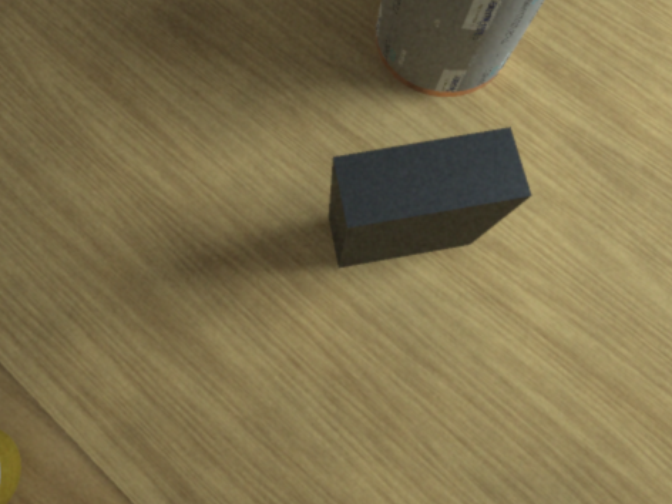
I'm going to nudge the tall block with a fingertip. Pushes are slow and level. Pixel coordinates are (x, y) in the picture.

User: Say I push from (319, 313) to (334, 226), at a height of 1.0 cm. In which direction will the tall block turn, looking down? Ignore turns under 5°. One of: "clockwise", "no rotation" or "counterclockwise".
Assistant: clockwise
